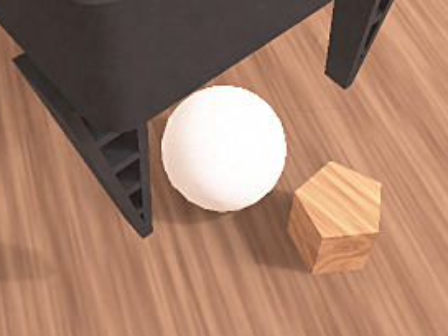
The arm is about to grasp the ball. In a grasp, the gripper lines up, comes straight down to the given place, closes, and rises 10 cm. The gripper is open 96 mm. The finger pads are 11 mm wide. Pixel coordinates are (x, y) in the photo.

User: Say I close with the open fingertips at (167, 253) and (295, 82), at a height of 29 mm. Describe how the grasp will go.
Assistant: It's held firmly, and lifts cleanly.
